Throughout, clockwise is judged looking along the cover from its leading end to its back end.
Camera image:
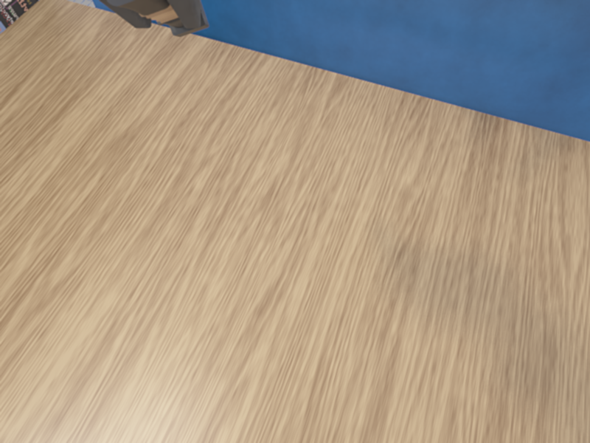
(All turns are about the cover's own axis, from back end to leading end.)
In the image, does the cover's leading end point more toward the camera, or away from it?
Away

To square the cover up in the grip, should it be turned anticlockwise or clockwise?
Anticlockwise
